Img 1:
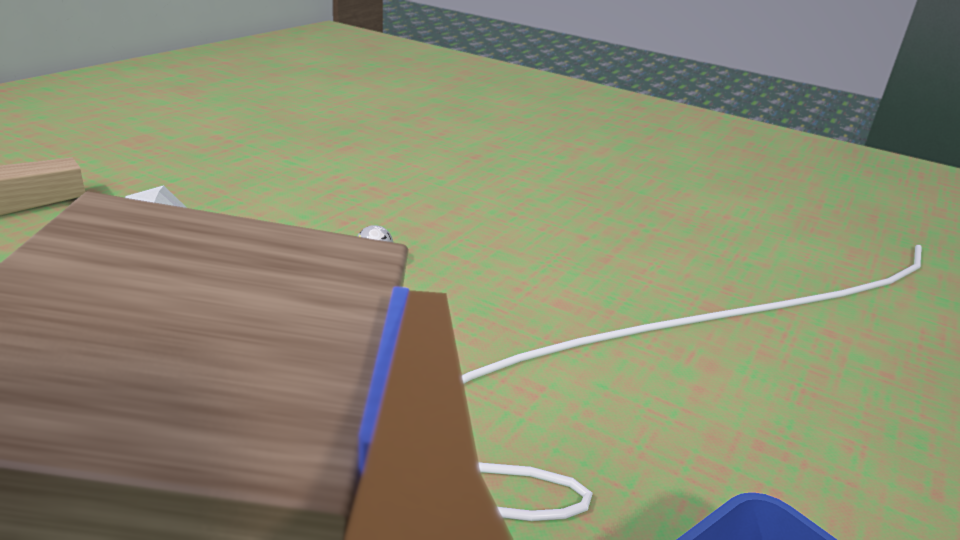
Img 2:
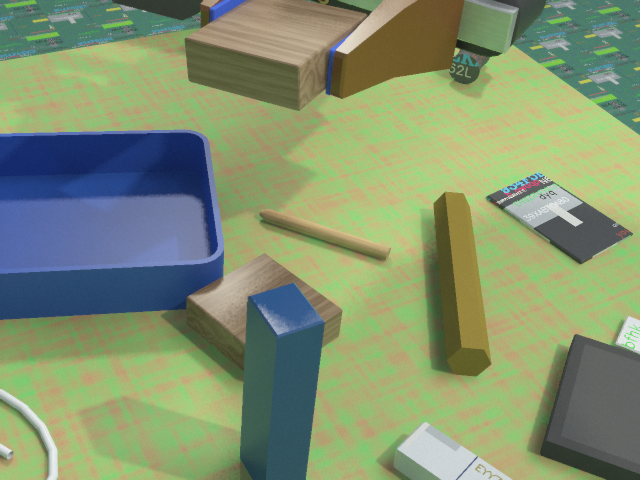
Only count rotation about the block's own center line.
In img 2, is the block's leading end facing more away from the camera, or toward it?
Toward

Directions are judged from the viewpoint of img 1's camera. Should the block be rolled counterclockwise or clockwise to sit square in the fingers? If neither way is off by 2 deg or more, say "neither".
Counterclockwise

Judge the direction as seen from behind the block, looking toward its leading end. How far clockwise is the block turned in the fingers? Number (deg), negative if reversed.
5.8
